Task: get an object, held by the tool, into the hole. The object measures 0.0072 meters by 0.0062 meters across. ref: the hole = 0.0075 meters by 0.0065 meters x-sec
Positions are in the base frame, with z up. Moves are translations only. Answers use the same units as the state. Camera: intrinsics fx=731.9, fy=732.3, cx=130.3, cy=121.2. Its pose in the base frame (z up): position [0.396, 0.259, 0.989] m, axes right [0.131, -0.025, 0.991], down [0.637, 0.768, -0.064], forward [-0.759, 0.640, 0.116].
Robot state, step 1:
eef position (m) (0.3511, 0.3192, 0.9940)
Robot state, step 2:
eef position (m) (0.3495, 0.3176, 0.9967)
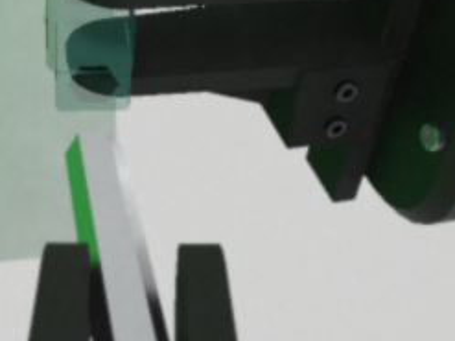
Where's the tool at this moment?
(0.3495, 0.3176, 0.9967)
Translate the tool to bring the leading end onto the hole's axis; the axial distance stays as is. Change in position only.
(0.0000, 0.0031, 0.0006)
